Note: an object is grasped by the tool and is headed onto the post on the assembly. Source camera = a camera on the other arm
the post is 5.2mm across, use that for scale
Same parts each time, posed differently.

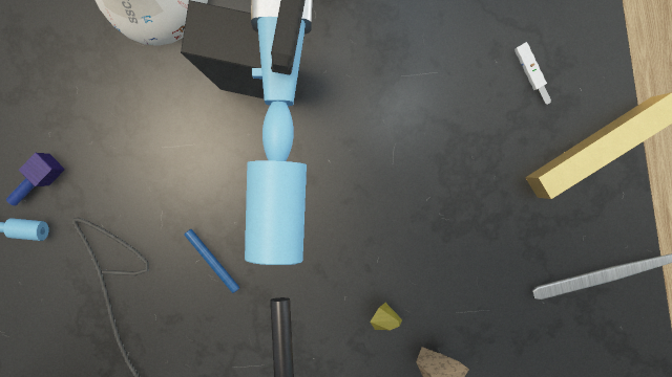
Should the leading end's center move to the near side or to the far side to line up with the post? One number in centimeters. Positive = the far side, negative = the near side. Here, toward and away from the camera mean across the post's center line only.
0.05
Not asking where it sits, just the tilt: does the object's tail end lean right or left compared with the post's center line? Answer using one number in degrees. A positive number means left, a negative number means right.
-4.8
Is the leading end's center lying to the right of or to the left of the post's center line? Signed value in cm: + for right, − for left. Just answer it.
-0.11
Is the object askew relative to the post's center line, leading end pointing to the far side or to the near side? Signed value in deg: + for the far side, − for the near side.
3.4
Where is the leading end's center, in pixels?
[273, 260]
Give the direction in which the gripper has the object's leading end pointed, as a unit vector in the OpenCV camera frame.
[-0.04, 1.00, 0.09]

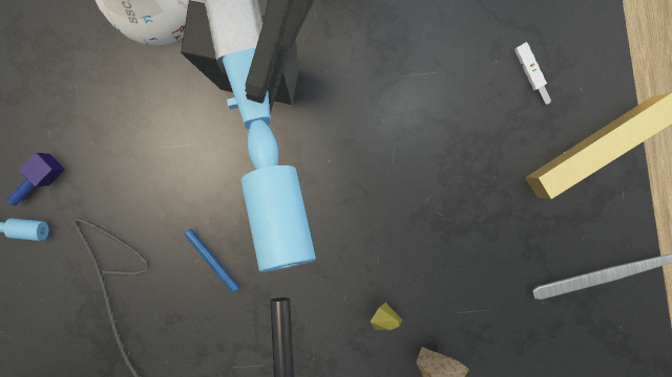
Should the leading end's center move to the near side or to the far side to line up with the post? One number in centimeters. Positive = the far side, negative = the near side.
0.02
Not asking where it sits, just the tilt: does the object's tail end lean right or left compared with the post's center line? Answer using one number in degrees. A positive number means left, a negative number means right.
9.0
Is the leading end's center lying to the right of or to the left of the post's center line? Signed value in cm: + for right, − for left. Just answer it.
0.25
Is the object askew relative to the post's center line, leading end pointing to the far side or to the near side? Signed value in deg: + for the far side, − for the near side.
-9.7
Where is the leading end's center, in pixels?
[287, 266]
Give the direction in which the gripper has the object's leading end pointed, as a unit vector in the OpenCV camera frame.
[0.21, 0.97, -0.13]

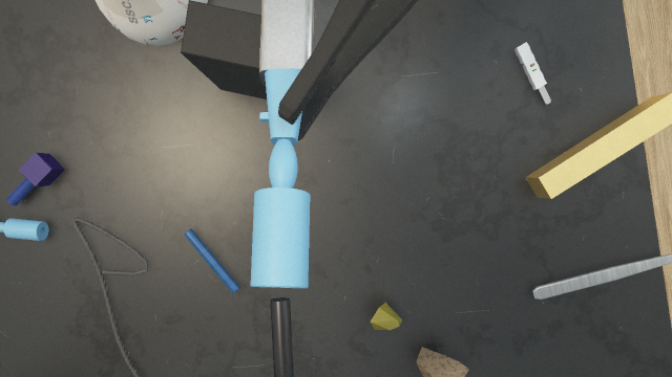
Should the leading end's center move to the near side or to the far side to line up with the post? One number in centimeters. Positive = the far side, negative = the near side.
0.00
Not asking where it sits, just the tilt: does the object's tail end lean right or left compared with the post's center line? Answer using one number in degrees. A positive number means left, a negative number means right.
-4.8
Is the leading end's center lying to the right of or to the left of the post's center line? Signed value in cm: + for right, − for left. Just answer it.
0.00
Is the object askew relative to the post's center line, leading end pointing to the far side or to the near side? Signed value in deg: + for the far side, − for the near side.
-9.8
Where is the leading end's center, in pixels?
[279, 287]
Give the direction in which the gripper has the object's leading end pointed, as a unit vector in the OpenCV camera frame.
[-0.03, 0.99, -0.14]

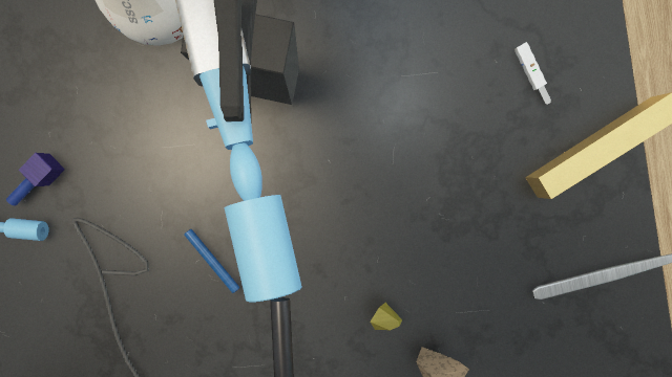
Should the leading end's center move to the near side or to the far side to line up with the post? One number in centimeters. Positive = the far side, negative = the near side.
-0.03
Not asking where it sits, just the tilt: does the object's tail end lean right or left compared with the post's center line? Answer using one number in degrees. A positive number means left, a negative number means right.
10.1
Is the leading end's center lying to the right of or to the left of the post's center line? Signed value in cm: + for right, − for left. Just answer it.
-0.15
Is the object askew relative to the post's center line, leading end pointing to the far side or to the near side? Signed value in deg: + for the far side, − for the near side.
-1.3
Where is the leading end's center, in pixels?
[274, 294]
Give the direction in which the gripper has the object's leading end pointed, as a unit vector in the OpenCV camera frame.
[0.22, 0.97, 0.02]

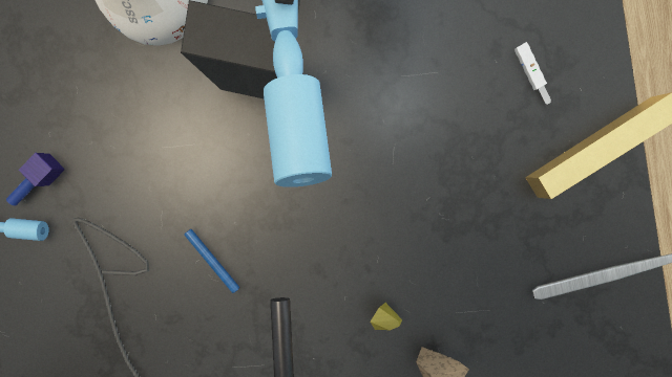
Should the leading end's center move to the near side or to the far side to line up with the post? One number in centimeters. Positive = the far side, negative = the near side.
0.01
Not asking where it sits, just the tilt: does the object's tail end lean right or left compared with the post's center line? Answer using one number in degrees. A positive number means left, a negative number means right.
4.2
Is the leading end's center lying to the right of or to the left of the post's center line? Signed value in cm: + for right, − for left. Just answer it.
0.75
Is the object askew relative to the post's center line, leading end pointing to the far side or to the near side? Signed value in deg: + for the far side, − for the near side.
-6.8
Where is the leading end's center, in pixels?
[303, 180]
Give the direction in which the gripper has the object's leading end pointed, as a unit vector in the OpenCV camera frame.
[0.12, 0.99, -0.08]

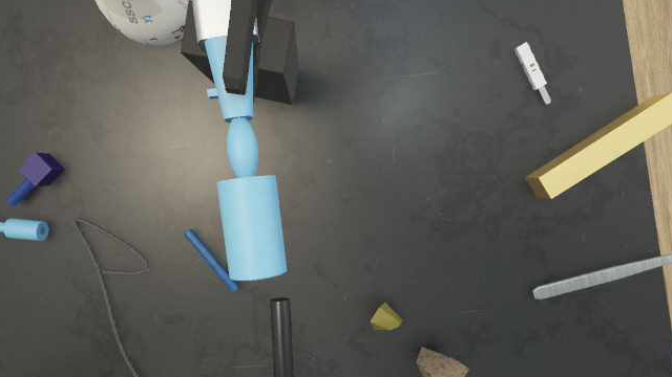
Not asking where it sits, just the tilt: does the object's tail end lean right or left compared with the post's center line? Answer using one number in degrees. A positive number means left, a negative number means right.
4.1
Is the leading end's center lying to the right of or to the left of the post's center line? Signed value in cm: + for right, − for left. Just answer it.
-0.52
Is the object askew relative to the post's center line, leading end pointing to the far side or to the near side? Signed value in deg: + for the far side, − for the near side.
3.1
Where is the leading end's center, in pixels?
[258, 274]
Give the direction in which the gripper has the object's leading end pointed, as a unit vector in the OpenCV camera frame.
[0.12, 0.99, 0.09]

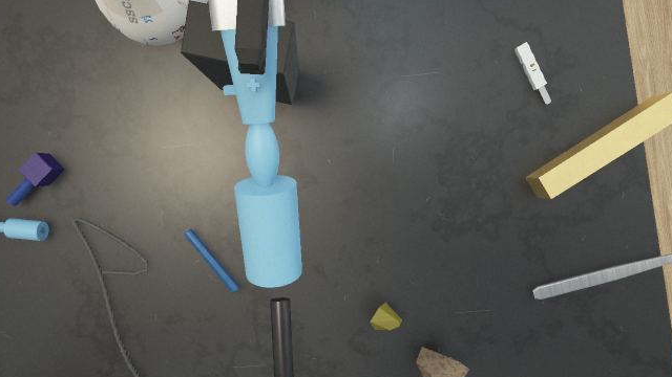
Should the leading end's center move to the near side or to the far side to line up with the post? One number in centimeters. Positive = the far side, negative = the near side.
-0.29
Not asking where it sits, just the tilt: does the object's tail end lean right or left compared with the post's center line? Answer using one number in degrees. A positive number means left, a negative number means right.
2.2
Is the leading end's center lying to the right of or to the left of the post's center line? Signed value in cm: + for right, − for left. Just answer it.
-0.12
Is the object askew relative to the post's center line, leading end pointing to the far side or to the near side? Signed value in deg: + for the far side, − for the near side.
24.4
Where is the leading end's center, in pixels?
[274, 272]
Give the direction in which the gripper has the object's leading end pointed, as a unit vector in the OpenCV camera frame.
[0.07, 0.89, 0.45]

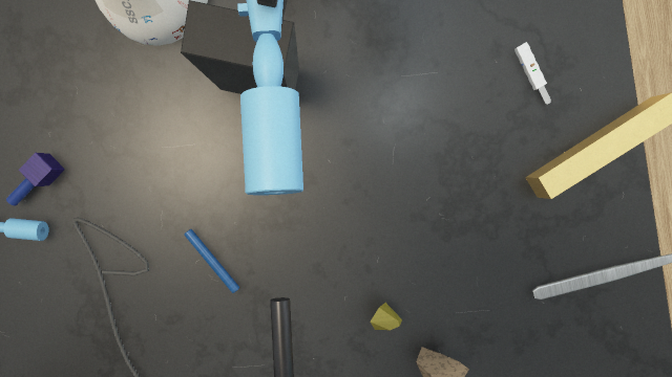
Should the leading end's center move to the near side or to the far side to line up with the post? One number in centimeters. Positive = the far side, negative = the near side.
0.00
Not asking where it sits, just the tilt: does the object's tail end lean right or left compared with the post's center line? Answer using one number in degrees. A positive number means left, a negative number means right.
0.0
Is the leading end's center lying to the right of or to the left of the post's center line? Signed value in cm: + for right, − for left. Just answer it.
0.00
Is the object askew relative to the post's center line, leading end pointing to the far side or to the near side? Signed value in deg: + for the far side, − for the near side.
0.0
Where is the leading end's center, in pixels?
[274, 192]
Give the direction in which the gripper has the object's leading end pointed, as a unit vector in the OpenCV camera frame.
[0.05, 1.00, 0.04]
